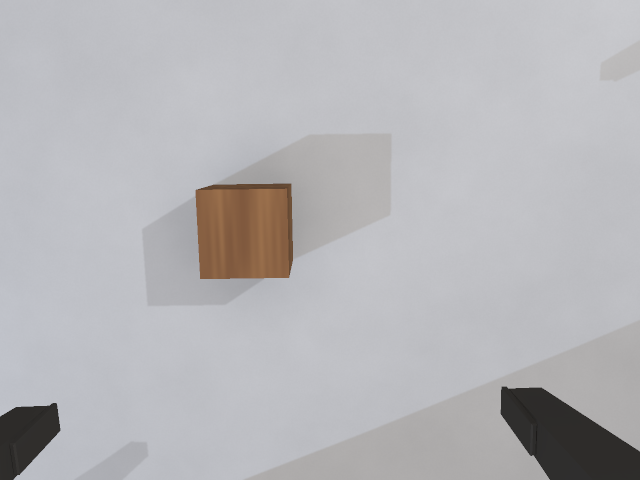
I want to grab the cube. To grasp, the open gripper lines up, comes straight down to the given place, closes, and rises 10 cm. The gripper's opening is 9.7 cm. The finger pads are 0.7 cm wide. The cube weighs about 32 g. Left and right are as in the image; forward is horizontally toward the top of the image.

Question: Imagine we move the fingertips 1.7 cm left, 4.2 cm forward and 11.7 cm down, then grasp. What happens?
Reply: It slips out as the fingers close.
